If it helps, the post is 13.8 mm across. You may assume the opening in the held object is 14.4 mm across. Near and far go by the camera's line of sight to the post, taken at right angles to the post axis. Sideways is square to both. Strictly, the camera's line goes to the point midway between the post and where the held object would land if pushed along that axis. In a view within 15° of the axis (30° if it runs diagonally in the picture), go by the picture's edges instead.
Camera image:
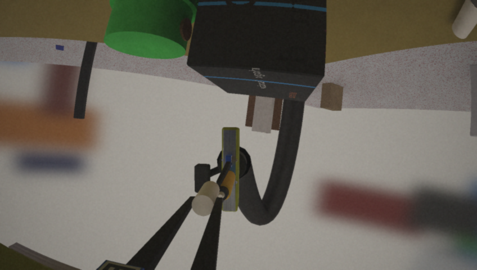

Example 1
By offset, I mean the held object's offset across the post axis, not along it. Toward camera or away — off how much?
3.5 mm toward the camera.

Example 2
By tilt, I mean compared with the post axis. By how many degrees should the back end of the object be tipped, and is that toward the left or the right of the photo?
2.0°, toward the left.

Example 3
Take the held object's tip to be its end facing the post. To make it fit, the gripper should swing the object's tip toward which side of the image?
Right

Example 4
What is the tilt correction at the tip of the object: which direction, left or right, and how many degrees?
Right, 2.0°

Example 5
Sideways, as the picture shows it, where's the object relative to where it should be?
Too far left

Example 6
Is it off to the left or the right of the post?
left

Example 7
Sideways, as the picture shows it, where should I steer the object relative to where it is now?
Further right
